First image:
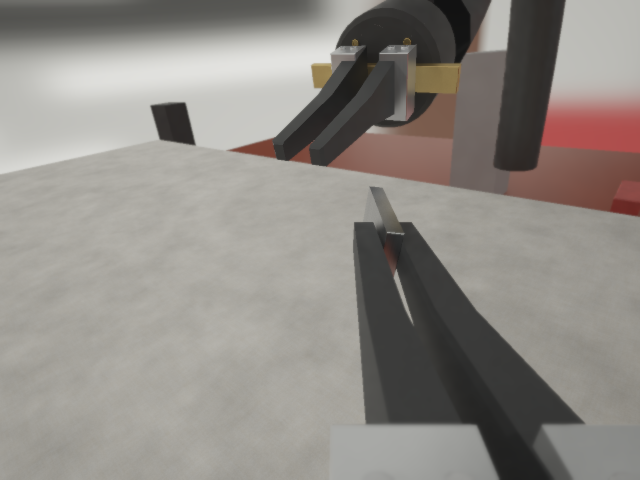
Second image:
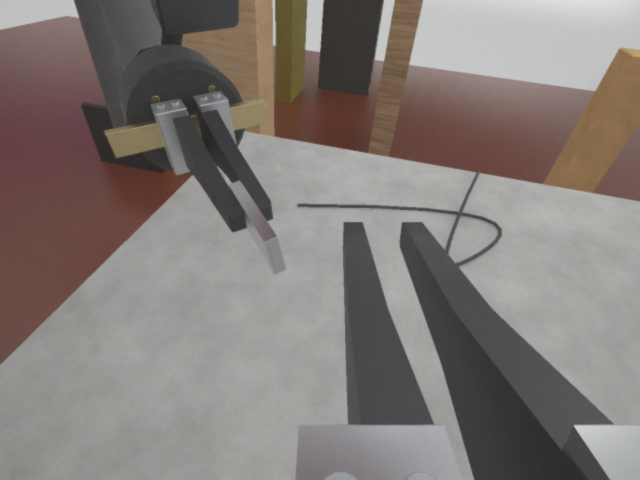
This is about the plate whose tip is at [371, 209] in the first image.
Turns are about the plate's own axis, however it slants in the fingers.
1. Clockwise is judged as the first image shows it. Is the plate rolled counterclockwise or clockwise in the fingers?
clockwise

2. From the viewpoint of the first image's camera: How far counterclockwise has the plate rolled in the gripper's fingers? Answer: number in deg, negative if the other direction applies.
-6
